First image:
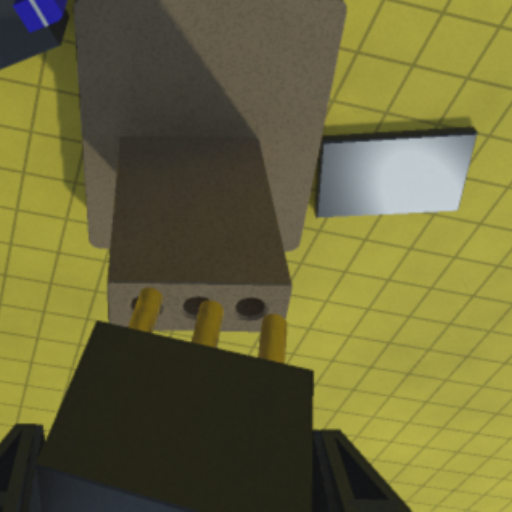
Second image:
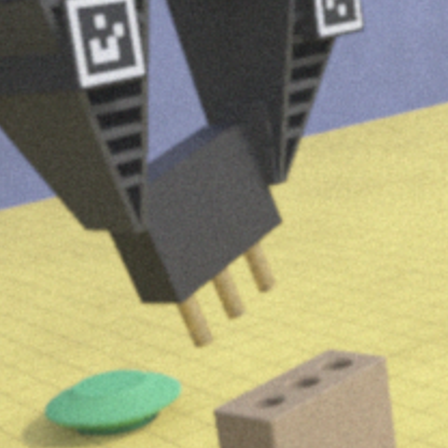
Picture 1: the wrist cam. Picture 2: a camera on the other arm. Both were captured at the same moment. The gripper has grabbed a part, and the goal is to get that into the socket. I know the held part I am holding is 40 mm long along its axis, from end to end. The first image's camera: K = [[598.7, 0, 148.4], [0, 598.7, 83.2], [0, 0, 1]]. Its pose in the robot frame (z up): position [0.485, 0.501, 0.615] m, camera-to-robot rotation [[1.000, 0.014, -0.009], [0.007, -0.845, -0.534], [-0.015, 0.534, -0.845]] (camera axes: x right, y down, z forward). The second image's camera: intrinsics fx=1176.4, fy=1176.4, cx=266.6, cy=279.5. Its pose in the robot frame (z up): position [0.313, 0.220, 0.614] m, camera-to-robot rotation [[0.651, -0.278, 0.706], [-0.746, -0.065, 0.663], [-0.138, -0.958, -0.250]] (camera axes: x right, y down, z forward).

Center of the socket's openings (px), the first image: [197, 308]
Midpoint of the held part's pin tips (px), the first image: [211, 309]
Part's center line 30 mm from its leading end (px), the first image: [179, 461]
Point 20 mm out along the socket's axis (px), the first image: [203, 393]
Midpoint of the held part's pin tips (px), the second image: [237, 314]
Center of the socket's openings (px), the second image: [302, 381]
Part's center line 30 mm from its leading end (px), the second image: [186, 197]
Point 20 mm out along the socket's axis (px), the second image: [290, 295]
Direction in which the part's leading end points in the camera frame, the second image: [0.36, 0.87, 0.35]
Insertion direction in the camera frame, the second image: [0.14, 0.96, 0.25]
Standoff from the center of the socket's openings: 13.7 mm
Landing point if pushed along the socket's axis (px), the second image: [245, 370]
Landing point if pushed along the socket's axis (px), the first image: [207, 254]
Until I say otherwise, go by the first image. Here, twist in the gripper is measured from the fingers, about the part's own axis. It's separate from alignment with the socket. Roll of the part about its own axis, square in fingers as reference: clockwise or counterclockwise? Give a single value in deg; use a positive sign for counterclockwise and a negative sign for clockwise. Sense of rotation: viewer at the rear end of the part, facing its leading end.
-1
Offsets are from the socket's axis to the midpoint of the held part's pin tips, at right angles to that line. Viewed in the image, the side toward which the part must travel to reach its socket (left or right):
Left
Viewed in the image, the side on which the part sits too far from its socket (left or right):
Right
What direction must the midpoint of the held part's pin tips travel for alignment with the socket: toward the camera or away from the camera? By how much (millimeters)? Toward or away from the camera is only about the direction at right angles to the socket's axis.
Away, 17.8 mm
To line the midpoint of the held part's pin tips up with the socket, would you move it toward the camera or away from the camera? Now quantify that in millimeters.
Away, 17.8 mm
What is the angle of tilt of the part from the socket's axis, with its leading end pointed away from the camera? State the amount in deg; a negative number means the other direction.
7
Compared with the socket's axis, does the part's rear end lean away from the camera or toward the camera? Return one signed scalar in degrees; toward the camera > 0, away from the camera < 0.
7
